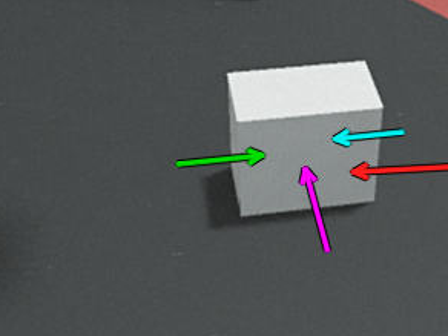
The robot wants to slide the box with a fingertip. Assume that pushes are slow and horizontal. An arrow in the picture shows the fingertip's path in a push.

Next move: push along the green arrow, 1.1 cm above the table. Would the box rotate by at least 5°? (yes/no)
yes
